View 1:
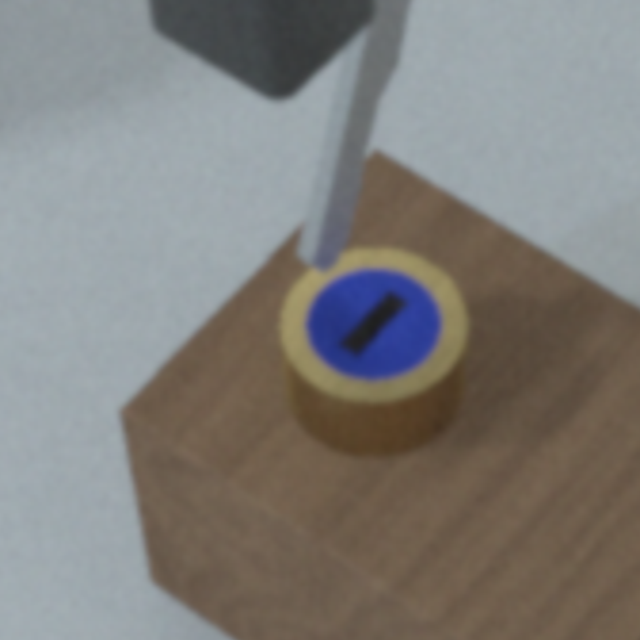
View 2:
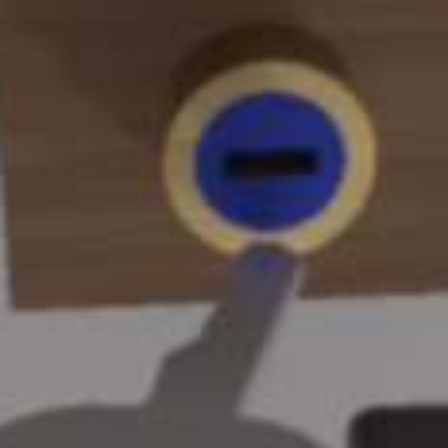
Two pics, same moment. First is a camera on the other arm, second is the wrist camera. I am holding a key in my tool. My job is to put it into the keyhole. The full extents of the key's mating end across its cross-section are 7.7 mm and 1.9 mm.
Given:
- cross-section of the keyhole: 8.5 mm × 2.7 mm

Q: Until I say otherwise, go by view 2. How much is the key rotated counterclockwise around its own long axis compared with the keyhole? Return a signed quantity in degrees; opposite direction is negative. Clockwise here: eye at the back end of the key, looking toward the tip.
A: 0

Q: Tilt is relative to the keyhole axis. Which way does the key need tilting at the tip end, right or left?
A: Left

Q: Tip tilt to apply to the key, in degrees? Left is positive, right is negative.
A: +15°

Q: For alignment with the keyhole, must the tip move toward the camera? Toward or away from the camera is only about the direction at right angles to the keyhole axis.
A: yes

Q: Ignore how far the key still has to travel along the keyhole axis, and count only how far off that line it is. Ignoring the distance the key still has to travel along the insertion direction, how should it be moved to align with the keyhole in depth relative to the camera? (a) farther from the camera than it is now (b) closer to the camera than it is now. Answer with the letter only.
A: b

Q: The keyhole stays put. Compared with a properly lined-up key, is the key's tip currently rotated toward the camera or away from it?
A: The tip is rotated 6° away from the camera.

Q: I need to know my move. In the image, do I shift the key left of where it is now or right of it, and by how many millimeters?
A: Right of it, 1.7 mm

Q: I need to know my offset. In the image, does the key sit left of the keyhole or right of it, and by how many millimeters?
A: Left of it, 1.7 mm

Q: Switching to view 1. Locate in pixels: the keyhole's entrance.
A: [373, 323]

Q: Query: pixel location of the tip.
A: [323, 264]

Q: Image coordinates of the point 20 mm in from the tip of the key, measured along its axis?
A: [360, 107]

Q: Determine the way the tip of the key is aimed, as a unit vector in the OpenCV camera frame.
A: [-0.16, 0.61, 0.78]

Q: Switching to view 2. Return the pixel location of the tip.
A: [266, 250]

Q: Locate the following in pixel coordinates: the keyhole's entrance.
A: [269, 162]

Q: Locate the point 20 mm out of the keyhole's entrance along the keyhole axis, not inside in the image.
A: [289, 263]

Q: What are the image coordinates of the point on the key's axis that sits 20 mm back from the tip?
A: [218, 347]

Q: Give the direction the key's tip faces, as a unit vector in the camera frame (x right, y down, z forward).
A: [0.27, -0.41, 0.87]

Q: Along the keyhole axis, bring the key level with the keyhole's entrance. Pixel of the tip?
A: [263, 233]

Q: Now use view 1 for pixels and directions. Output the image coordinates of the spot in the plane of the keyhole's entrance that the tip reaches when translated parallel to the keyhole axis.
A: [324, 286]
